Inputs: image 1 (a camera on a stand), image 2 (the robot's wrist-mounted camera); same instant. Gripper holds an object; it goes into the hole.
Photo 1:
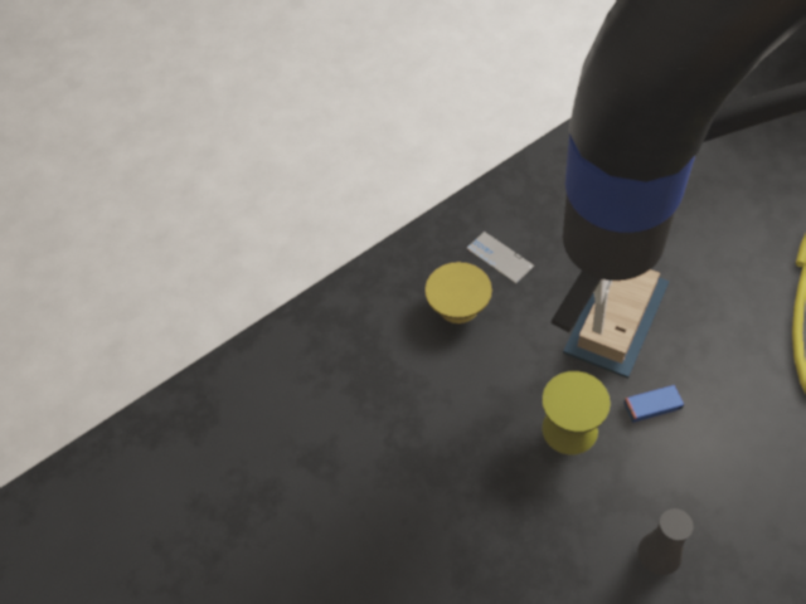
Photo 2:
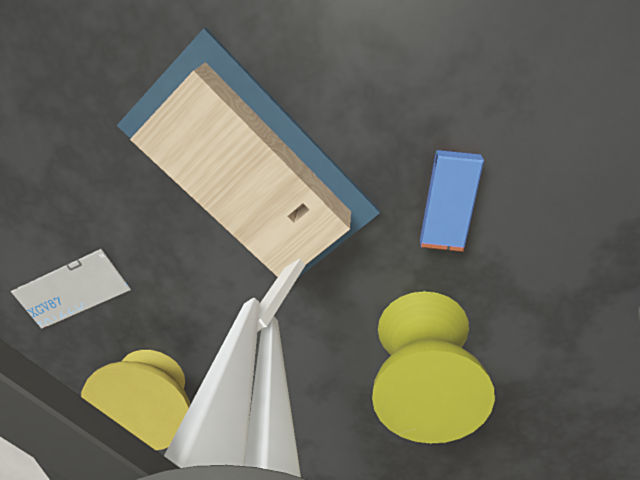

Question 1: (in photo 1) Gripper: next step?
Tilt the object's tail end 4° to the right and 10° nearer to the camera, pivoting on its tip. Twist it 6° anticlockwise, as seen from its tail end. Shift the object 14.5 mm to the right and 10.4 mm further from the camera. Then push it straight in.
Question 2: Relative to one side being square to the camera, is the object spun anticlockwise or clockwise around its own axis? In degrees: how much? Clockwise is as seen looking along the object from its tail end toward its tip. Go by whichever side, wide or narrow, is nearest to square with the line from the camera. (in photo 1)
Can't tell exactly from this view: probably between 24° clockwise and 10° anticlockwise. I'd look again from closer, or from another side.
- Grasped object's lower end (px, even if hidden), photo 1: x=597, y=332
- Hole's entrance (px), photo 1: x=620, y=329
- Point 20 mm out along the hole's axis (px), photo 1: x=624, y=313
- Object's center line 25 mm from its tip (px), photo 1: x=600, y=307
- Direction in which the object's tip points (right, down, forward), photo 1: [0.07, 0.69, 0.72]
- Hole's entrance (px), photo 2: x=298, y=213
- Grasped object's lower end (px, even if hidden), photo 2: x=295, y=265
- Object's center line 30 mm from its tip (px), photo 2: x=267, y=308
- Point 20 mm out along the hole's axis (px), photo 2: x=291, y=238
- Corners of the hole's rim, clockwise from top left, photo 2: x=287, y=216, x=303, y=202, x=310, y=209, x=294, y=223
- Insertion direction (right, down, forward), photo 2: [0.09, -0.46, 0.88]
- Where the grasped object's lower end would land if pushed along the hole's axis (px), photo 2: x=297, y=258
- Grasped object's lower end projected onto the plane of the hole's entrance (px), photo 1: x=596, y=336
